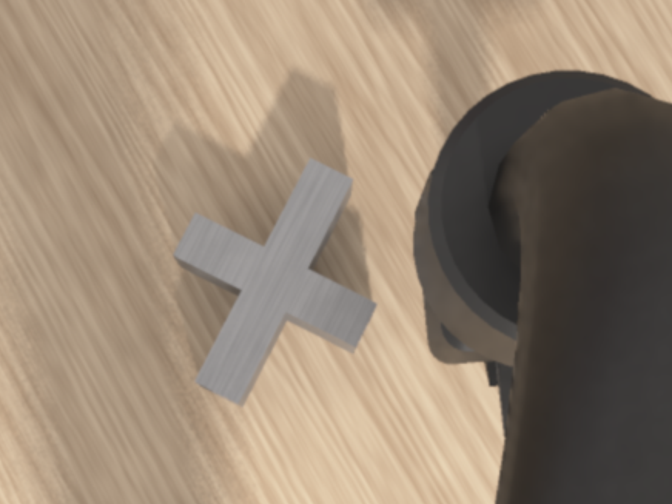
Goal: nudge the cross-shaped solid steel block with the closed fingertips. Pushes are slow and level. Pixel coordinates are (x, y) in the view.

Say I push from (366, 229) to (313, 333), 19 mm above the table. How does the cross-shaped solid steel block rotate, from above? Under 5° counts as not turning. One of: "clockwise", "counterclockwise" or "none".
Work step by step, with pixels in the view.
In the view, it goes mostly down.
The center of mass is at (275, 284).
The push's line passes right of the center of mass.
Pushing down, right of the center of mass, turns it clockwise.
Answer: clockwise
